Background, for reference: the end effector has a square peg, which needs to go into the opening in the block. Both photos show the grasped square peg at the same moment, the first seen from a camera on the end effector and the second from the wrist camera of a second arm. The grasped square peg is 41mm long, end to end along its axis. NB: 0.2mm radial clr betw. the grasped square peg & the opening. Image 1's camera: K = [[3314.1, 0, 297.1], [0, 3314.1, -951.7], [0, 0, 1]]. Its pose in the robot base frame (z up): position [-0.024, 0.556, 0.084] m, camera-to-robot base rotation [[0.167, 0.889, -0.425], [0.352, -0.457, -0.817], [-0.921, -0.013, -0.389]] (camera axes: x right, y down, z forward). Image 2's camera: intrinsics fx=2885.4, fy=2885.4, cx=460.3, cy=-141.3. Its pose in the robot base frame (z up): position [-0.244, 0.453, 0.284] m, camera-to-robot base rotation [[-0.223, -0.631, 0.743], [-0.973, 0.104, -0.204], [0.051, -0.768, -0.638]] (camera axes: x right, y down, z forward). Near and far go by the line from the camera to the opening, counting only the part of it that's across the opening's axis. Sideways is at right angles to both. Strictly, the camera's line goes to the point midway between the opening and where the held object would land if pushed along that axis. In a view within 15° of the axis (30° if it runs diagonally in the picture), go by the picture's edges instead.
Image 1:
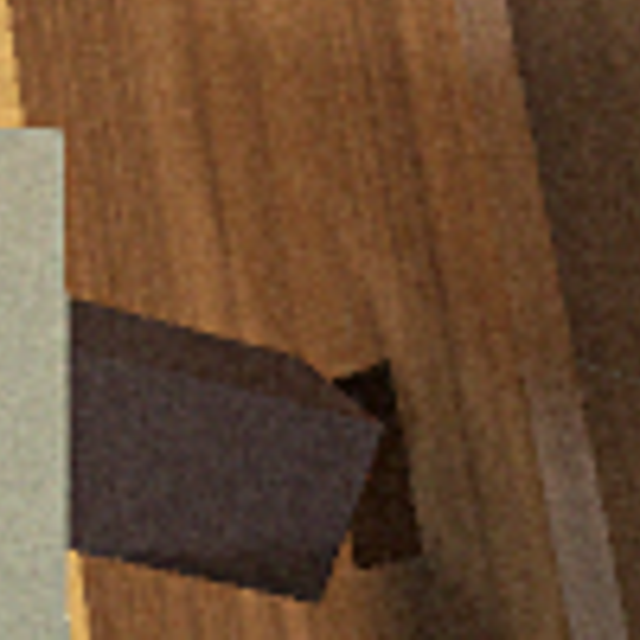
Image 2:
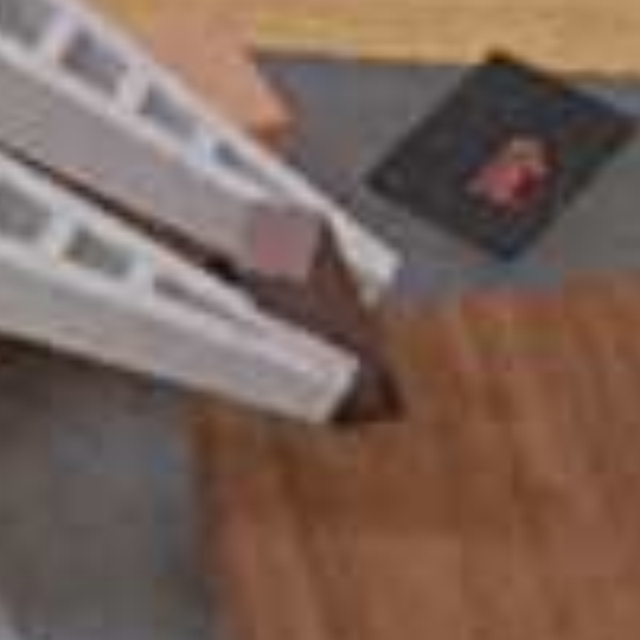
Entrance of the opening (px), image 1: (372, 466)
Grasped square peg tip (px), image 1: (312, 478)
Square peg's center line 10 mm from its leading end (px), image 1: (127, 433)
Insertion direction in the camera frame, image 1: [0.92, 0.01, 0.39]
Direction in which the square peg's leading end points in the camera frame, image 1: [0.81, 0.38, 0.44]
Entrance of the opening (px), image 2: (365, 395)
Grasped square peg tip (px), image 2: (344, 375)
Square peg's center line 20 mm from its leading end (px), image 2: (313, 312)
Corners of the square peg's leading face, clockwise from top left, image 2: (320, 336), (385, 349), (367, 414), (301, 401)
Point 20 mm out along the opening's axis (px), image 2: (370, 280)
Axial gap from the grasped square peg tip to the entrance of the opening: 4.0 mm
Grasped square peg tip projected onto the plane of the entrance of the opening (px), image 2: (343, 398)
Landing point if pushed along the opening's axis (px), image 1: (393, 464)
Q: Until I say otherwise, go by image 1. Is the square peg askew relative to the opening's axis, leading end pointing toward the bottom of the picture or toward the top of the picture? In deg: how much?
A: Down, 17 degrees
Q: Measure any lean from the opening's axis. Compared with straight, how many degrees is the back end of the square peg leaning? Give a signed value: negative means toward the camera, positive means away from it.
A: -14°
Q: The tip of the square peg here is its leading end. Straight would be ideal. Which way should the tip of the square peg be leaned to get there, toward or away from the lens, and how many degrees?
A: Toward the lens, 14°
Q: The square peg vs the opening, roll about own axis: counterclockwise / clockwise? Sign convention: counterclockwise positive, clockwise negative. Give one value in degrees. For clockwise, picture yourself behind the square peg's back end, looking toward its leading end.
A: -28
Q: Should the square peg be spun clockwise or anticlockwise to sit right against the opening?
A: anticlockwise
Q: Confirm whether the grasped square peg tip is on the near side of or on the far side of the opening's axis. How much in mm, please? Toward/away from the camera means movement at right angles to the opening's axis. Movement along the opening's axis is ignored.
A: Near side, 2.6 mm
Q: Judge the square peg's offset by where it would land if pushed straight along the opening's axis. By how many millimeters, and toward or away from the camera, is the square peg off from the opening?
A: 2.6 mm toward the camera.
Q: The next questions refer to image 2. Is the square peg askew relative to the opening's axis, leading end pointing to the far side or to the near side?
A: Far side
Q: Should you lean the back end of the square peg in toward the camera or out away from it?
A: away
